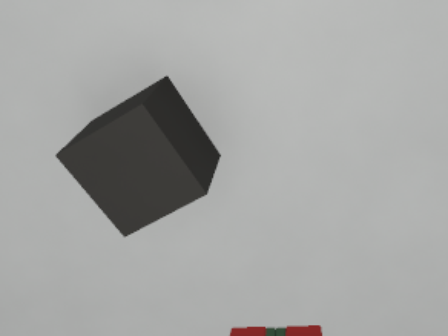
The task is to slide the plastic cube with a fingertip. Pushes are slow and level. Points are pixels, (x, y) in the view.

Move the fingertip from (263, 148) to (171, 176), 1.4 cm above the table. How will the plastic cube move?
It slides, and turns clockwise by about 50° (seen from above).

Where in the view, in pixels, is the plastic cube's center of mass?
(146, 155)
